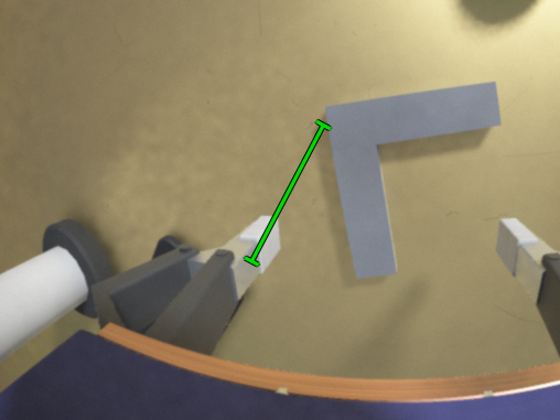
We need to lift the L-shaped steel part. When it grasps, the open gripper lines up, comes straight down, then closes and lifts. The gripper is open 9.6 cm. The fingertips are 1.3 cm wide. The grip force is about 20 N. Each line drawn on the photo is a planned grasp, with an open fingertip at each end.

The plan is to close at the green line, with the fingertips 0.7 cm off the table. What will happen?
A finger hits the L-shaped steel part on the way in.
